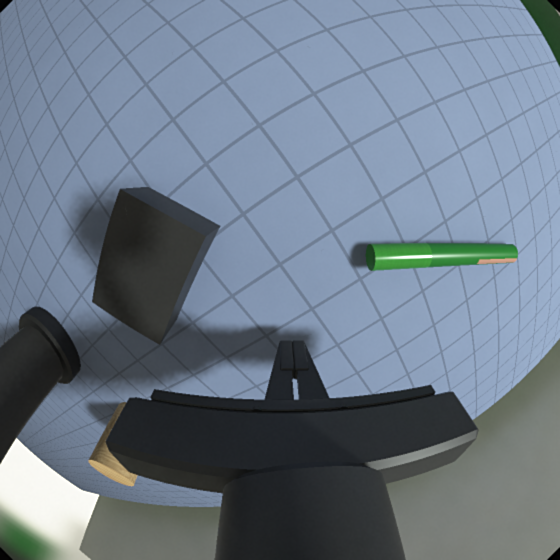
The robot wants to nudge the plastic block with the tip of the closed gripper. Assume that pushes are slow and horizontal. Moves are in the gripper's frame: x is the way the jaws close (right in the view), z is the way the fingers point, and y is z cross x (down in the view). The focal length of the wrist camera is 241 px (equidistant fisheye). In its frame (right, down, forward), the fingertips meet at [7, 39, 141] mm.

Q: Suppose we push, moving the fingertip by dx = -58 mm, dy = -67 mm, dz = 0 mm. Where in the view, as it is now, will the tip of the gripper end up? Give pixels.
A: [183, 233]

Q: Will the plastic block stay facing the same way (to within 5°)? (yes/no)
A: no
